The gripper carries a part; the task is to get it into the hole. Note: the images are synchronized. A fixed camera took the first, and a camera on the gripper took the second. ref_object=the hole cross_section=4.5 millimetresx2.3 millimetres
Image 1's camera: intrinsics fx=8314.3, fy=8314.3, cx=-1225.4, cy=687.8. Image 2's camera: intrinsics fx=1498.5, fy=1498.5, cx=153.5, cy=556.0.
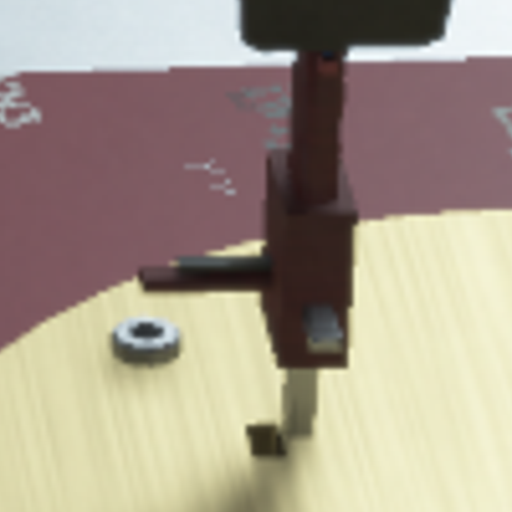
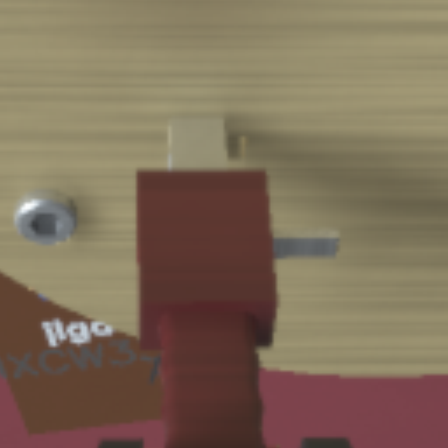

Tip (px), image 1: (298, 423)
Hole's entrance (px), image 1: (265, 440)
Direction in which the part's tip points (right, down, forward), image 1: [0.05, 0.84, 0.54]
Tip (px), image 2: (196, 126)
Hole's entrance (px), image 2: (214, 148)
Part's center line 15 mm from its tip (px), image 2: (205, 285)
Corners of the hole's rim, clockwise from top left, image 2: (184, 136), (246, 136), (244, 159), (183, 159)
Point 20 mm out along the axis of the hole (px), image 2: (228, 362)
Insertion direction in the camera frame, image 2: [-0.02, -0.85, 0.53]
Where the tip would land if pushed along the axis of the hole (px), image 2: (196, 123)
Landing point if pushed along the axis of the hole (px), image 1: (297, 428)
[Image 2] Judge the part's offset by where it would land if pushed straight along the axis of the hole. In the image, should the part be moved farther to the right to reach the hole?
Yes
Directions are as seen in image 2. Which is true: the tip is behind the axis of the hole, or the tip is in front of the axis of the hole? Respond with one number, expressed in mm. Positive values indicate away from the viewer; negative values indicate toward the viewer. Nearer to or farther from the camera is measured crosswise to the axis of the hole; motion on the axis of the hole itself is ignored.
-2
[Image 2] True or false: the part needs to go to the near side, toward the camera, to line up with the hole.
False
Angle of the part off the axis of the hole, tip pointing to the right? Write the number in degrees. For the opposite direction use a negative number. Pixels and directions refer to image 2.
0
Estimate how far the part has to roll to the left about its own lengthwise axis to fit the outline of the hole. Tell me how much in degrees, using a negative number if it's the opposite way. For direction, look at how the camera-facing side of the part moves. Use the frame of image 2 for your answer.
0
